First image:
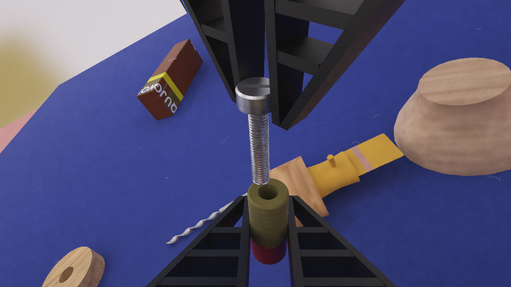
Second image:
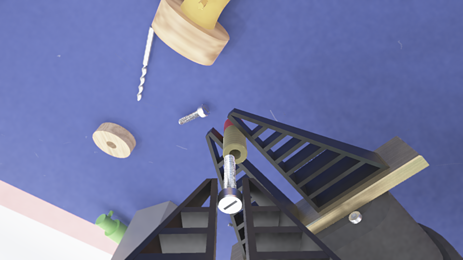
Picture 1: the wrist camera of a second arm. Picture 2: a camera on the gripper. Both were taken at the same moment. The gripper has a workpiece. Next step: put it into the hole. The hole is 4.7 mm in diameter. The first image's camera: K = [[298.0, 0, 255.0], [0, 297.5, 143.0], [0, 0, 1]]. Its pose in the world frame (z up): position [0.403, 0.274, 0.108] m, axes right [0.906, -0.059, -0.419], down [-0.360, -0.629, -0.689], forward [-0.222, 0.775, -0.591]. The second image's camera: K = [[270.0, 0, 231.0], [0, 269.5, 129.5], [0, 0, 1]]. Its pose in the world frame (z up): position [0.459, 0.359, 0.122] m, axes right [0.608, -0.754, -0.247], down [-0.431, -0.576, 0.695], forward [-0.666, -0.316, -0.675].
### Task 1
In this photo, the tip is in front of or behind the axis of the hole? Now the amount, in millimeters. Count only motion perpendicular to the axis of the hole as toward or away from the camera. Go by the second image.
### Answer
0.0 mm
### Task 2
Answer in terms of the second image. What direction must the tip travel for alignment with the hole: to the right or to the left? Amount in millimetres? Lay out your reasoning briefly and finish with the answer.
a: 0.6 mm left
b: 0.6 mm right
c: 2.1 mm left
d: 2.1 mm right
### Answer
Tip at (229, 158), hole at (235, 154)
Gap along the axis ≈ 2.7 mm
Pushed straight in, it lands at (229, 154)
Its miss has a component of 5.5 px to the left
Scale that way ≈ 2.62 px/mm
Offset = 5.5 / 2.62 = 2.1 mm
Answer: d
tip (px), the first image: (261, 179)
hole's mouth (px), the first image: (268, 191)
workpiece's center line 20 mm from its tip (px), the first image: (257, 104)
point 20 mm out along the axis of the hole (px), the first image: (266, 119)
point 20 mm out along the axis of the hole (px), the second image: (236, 189)
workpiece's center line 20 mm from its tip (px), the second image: (230, 196)
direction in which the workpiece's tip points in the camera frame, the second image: [-0.02, -0.49, 0.87]
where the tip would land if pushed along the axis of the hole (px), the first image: (261, 187)
